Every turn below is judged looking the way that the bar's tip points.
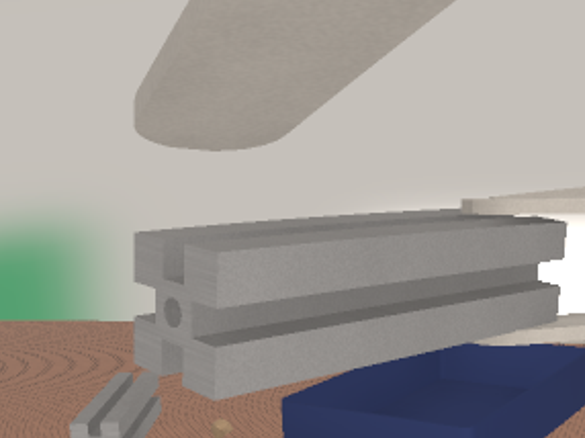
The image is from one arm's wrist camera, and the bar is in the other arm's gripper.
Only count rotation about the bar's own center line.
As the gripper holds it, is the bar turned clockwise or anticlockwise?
anticlockwise
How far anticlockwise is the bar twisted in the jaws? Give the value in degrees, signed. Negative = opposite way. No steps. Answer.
+7
